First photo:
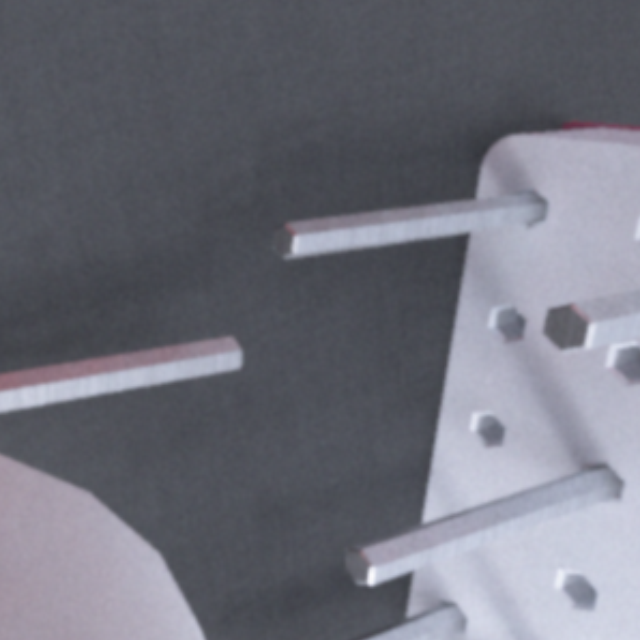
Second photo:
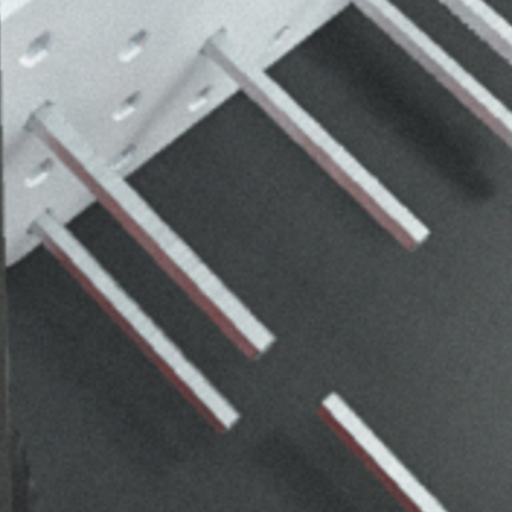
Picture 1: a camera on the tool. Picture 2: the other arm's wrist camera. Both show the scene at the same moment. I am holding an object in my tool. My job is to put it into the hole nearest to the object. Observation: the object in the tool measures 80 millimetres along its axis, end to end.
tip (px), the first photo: (233, 353)
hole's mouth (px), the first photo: (507, 323)
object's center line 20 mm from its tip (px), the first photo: (144, 368)
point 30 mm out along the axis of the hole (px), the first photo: (415, 343)
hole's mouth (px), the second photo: (122, 158)
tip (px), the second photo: (324, 400)
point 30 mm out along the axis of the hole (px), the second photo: (200, 238)
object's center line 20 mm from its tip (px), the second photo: (382, 462)
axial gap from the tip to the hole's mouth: 81.0 mm
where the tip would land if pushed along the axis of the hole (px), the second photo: (104, 172)
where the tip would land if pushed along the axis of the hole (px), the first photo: (511, 298)
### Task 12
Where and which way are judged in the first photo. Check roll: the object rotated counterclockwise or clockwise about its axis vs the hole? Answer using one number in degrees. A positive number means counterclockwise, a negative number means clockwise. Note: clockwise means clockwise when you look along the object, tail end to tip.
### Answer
0
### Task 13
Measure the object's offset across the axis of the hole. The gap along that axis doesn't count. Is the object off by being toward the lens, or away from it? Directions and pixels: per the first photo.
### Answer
Toward the lens, 3.0 mm.
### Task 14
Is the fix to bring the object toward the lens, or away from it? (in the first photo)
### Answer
Away from the lens, 3.0 mm.
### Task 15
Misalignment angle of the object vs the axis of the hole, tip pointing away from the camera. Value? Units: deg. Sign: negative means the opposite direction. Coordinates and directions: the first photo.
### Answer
-2
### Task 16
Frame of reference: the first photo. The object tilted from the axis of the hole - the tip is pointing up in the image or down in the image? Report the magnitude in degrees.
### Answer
1 degree down
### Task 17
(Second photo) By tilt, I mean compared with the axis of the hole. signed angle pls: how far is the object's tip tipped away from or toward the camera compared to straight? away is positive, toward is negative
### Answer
-2°
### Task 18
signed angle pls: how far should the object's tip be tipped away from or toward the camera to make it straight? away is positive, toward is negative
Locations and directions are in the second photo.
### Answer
+2°
